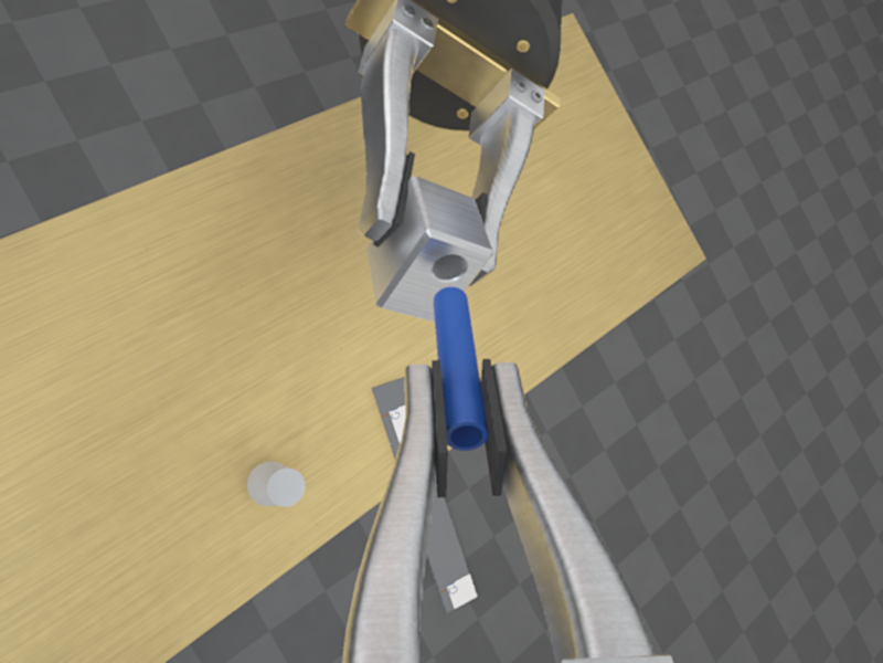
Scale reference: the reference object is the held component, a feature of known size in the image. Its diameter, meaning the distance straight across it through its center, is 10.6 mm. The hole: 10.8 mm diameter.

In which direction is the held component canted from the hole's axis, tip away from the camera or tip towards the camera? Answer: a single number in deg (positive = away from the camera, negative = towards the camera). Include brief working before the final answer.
Tip at (450, 301)
50 mm back along its center line: (464, 419)
If it were straight, that would be at (489, 440)
The difference has a component of 22.9 px towards the camera
At about 2.09 px/mm, that's 22.9 / 2.09 = 11.0 mm
Its rear end leans asin(11.0 / 50) = 13° that way, so its tip points away from the camera
Answer: 13
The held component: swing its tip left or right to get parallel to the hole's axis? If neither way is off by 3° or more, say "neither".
Left
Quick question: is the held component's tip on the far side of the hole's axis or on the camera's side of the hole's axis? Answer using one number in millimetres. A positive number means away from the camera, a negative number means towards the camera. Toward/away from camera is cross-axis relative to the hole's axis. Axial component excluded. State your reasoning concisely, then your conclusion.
Tip at (450, 301), hole at (449, 268)
Gap along the axis ≈ 10.6 mm
Pushed straight in, it lands at (443, 277)
Its miss has a component of 6.6 px away from the camera
Scale that way ≈ 2.26 px/mm
Offset = 6.6 / 2.26 = 2.9 mm
Answer: 2.9
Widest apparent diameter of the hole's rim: 35 px
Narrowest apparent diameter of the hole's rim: 25 px
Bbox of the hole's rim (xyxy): [432, 255, 466, 281]
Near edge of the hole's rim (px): (446, 256)
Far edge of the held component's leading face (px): (454, 314)
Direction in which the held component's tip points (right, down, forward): [-0.05, -0.61, 0.79]
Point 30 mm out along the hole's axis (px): (471, 340)
